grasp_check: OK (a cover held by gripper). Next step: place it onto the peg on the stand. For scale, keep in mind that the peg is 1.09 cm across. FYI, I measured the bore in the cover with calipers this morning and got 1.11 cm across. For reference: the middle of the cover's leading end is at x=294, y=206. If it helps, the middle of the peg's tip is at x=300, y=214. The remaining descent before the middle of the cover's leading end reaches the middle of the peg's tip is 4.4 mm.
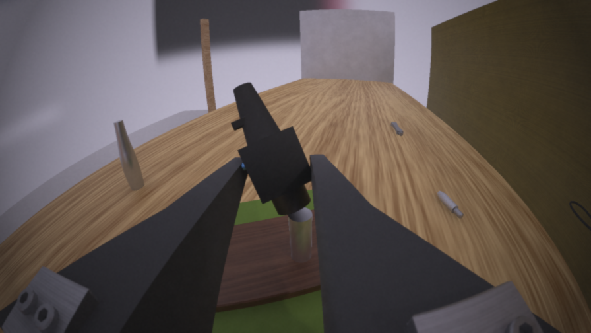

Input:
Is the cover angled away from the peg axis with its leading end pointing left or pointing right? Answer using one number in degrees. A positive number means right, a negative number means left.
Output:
21
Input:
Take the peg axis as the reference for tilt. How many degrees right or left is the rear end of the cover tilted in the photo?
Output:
21° left.
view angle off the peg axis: 51°
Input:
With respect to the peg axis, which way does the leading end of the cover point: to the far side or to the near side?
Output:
near side
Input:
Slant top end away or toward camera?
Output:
toward
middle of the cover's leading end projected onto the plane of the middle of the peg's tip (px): x=294, y=214
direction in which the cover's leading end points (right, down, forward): [0.39, 0.91, 0.17]
